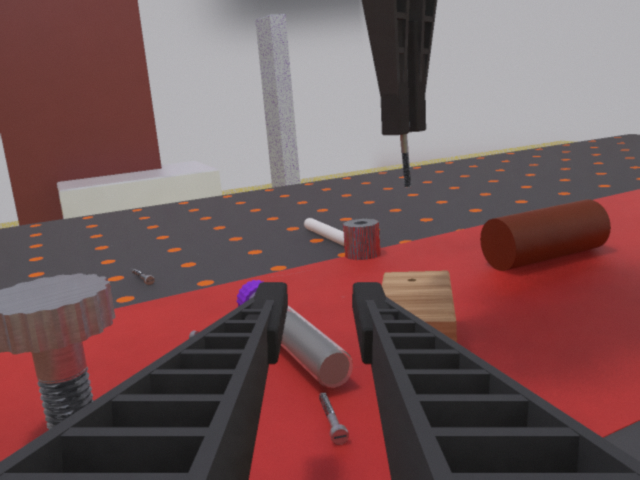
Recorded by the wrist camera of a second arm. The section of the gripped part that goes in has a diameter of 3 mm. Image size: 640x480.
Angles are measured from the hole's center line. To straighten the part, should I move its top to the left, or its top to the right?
Top to the right
